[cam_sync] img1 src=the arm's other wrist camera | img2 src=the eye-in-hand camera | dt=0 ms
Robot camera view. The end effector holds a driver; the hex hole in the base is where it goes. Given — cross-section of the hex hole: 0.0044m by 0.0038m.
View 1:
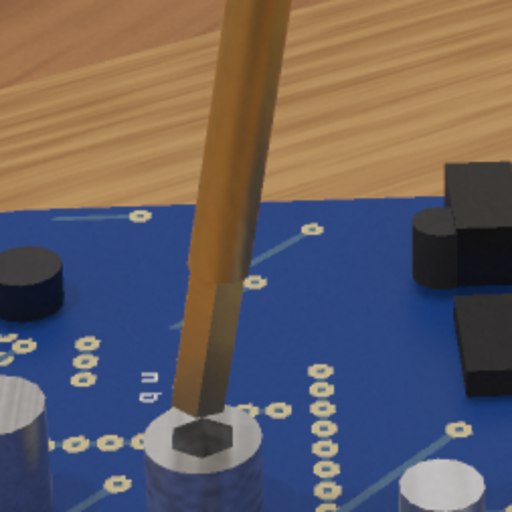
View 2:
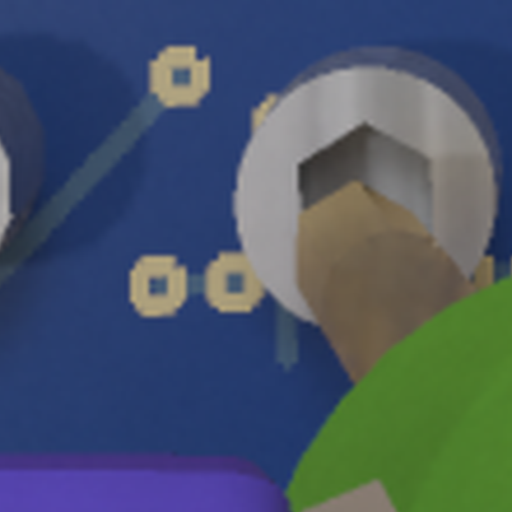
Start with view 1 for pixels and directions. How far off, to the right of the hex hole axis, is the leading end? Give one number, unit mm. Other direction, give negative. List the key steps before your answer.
Leading end at (197, 403), hex hole at (202, 437)
Gap along the axis ≈ 3.2 mm
Pushed straight in, it lands at (199, 445)
Its miss has a component of 3.2 px to the left
Scale that way ≈ 15.85 px/mm
Offset = 3.2 / 15.85 = 0.2 mm
=> -0.2
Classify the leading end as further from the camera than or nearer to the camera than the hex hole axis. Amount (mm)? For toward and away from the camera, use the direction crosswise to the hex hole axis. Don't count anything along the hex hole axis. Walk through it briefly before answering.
Leading end at (197, 403), hex hole at (202, 437)
Gap along the axis ≈ 3.2 mm
Pushed straight in, it lands at (199, 445)
Its miss has a component of 8.0 px nearer to the camera
Scale that way ≈ 9.4 px/mm
Offset = 8.0 / 9.4 = 0.9 mm
=> 0.9 mm nearer
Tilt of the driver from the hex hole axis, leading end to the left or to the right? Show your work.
Leading end at (197, 403)
20 mm back along its center line: (240, 121)
If it were straight, that would be at (185, 118)
The difference has a component of 55.2 px to the right
At about 16.94 px/mm, that's 55.2 / 16.94 = 3.3 mm
Its tail end leans asin(3.3 / 20) = 9° that way, so its leading end points to the left
=> left
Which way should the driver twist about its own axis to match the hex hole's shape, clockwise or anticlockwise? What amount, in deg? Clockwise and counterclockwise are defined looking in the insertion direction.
2° anticlockwise
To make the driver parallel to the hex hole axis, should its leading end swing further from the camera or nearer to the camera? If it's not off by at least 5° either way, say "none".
none
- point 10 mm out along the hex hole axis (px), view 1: (196, 302)
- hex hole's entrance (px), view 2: (365, 200)
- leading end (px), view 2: (354, 247)
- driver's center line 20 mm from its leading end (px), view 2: (439, 371)
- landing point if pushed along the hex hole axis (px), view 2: (360, 231)
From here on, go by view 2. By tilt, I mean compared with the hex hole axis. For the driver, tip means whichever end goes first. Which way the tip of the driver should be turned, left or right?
It should be turned to the right.
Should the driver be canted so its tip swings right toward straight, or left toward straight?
Right
